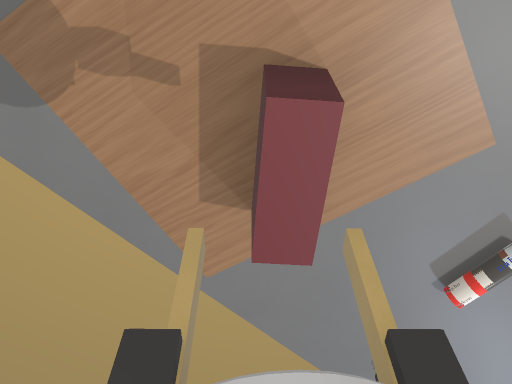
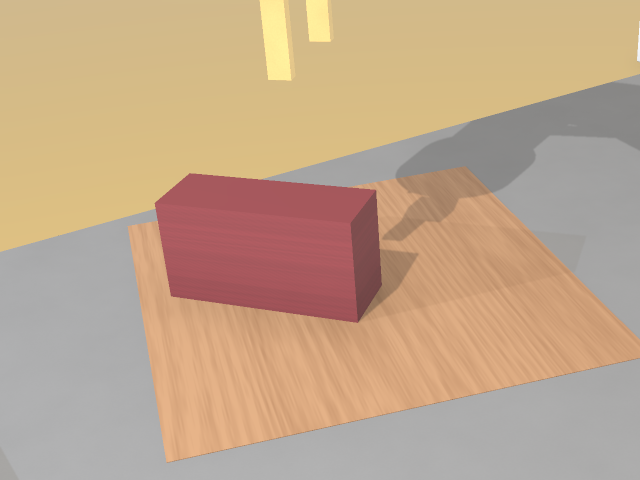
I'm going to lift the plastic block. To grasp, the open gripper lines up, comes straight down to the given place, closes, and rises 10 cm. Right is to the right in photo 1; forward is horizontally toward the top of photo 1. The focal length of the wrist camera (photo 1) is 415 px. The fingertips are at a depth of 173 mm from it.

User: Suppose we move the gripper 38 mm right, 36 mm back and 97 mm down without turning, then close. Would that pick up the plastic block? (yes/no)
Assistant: no
